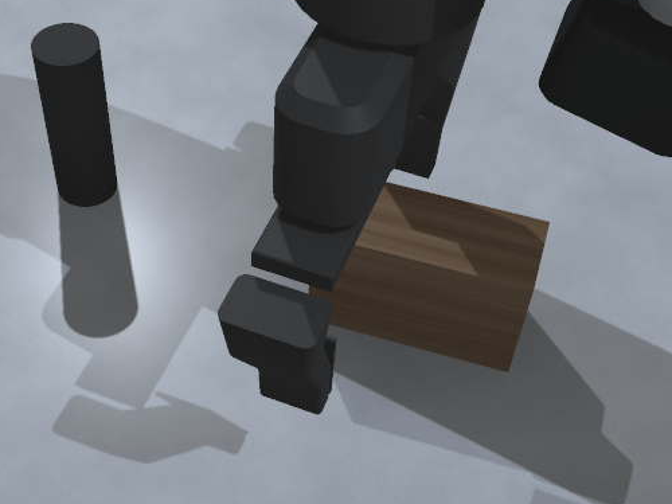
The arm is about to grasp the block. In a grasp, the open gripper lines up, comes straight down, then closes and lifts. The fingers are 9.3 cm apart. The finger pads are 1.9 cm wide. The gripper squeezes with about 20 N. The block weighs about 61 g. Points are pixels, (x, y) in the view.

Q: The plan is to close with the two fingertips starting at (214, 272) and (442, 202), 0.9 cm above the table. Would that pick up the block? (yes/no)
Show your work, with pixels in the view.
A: Way in: clear.
The fingers overlap it by 3.6 cm from their tips.
They meet a corner or a slope.
That's too steep for friction to hold.
Answer: no
